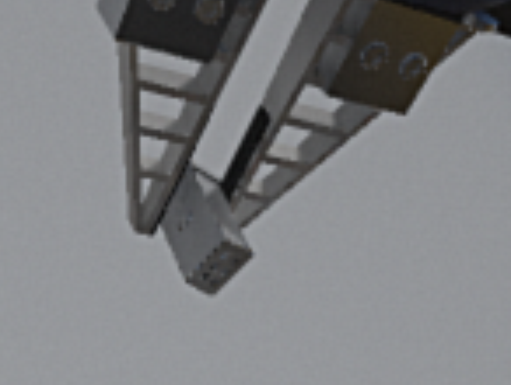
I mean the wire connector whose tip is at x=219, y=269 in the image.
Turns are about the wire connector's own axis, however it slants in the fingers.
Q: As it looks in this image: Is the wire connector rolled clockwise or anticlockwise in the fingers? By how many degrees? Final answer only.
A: Clockwise, 17°

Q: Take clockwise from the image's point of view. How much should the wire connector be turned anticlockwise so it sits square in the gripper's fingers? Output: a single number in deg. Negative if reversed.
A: 17
